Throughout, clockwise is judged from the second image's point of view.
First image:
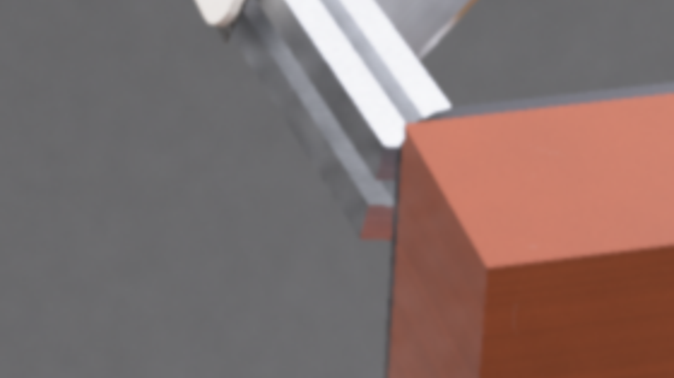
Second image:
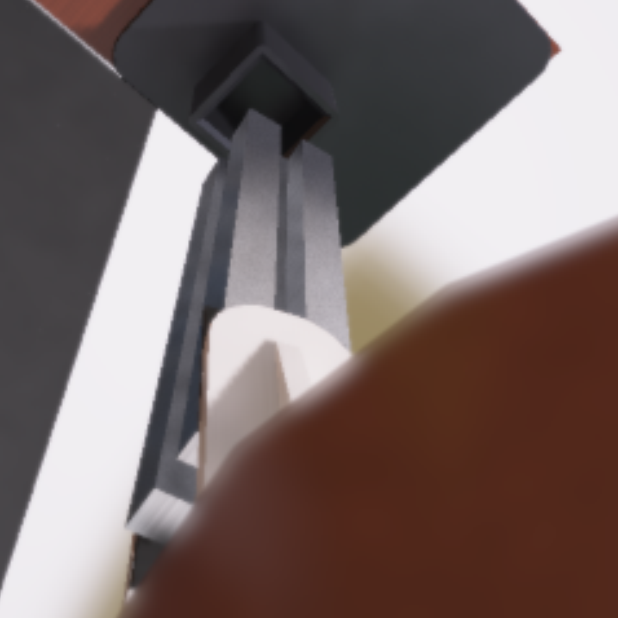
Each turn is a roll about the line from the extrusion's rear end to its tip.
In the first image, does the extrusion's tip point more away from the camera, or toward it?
toward

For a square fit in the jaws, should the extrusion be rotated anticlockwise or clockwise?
anticlockwise

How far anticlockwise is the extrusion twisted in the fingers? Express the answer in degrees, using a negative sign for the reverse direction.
-11
